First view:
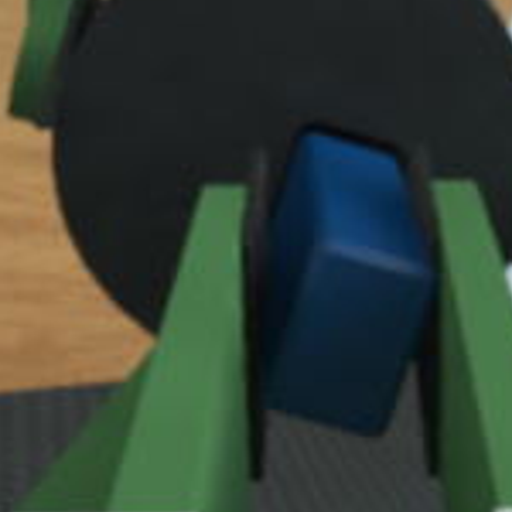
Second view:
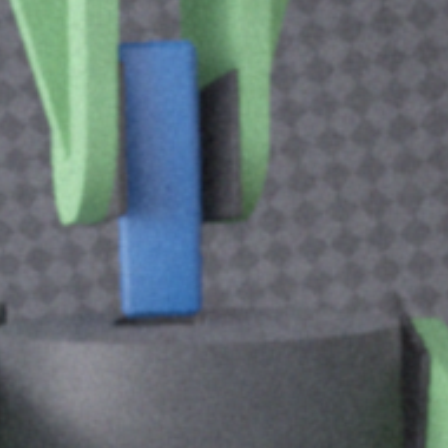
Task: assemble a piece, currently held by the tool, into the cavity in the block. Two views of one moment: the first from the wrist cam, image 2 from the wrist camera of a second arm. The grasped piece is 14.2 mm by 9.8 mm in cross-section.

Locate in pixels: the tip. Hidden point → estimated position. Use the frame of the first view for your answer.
(327, 209)
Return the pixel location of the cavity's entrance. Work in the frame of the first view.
(333, 203)
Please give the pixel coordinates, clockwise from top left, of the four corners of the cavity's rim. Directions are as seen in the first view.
(301, 115), (413, 148), (363, 289), (254, 258)
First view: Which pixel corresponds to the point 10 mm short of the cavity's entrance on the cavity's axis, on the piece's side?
(335, 247)
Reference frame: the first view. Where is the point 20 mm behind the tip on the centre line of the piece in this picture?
(340, 281)
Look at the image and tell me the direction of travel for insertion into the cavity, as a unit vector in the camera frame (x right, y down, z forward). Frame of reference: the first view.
[-0.01, -0.26, 0.97]
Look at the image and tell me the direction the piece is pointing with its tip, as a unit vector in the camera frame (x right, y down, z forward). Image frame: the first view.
[-0.05, -0.15, 0.99]
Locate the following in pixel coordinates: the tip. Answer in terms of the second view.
(165, 306)
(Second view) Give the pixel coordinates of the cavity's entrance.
(160, 320)
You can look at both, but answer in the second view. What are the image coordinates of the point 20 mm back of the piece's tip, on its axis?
(160, 150)
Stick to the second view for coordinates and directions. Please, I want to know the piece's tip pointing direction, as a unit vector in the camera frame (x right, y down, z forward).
[0.03, 1.00, 0.06]
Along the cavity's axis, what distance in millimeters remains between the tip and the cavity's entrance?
1.7 mm
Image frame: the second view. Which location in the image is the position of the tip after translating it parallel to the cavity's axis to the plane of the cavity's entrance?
(165, 320)
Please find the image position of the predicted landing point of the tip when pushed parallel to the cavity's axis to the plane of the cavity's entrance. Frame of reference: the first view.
(327, 202)
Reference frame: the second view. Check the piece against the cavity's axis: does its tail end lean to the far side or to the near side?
near side
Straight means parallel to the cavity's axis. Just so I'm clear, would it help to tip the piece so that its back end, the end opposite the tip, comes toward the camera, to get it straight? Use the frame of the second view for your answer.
No
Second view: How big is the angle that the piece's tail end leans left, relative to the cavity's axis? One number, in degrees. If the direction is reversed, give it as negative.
+1
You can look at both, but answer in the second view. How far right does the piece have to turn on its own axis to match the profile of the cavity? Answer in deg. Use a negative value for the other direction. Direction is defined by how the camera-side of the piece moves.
+1
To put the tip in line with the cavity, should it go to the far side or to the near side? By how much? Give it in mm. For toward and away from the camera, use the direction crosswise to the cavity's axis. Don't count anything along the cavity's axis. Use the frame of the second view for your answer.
0.0 mm
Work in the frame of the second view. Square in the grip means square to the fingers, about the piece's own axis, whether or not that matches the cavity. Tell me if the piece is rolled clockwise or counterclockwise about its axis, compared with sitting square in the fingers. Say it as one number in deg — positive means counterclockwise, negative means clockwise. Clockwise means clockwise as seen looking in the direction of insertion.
-19
